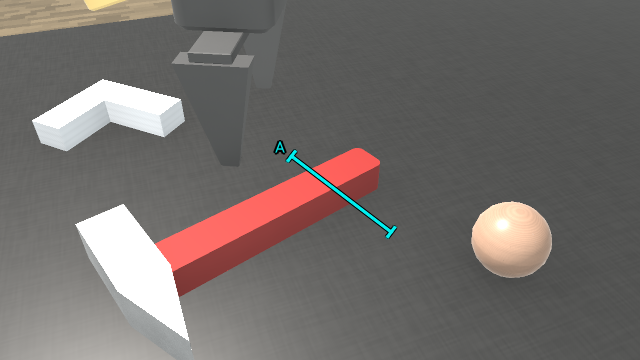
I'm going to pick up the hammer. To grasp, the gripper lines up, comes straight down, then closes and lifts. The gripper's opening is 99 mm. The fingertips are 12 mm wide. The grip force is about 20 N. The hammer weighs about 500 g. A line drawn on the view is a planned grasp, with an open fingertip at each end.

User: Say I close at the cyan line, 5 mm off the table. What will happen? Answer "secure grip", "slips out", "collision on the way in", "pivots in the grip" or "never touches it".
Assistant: pivots in the grip
